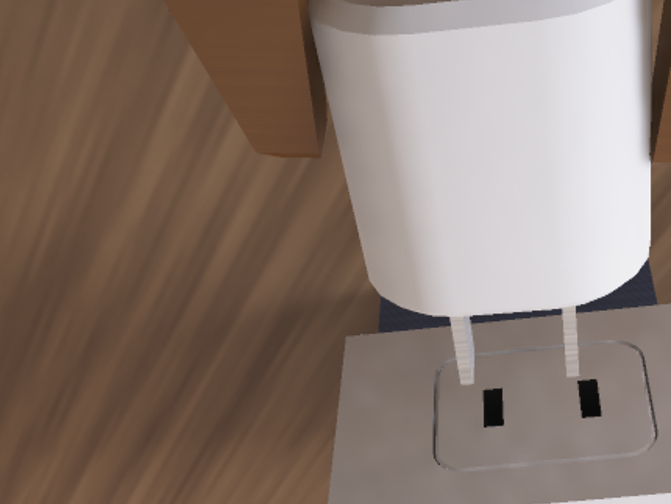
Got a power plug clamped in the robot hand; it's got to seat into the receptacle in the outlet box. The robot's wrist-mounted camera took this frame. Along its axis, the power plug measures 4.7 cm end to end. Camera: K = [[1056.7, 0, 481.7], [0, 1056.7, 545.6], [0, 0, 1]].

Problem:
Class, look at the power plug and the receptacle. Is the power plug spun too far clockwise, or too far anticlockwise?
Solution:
clockwise

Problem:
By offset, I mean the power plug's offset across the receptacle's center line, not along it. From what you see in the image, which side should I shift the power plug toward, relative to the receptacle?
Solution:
The right

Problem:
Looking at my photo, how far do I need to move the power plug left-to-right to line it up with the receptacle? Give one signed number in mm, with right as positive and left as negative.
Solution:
+2.2 mm

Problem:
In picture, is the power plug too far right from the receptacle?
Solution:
No

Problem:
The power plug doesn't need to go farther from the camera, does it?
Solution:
Yes, it does.

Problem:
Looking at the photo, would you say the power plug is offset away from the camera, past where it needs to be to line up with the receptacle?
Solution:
No
